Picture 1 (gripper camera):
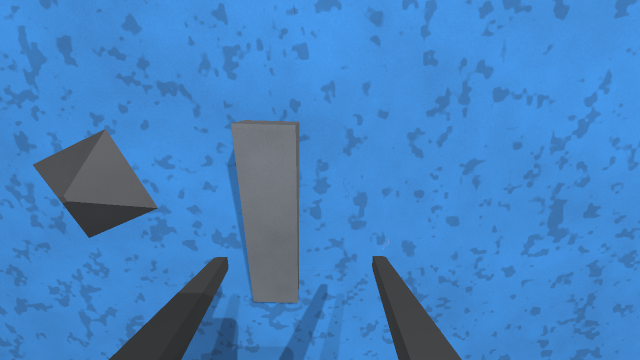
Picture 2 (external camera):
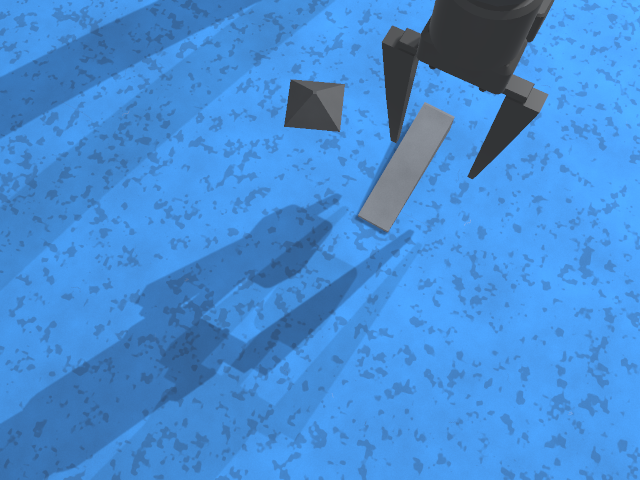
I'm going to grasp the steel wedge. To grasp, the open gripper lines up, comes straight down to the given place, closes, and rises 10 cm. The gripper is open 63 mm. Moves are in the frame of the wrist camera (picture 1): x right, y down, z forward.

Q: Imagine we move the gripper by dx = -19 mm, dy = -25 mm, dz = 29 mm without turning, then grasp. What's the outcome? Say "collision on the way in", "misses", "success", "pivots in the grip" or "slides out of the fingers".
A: success

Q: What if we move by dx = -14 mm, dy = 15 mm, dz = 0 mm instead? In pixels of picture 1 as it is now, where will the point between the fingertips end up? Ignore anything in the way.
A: (268, 295)
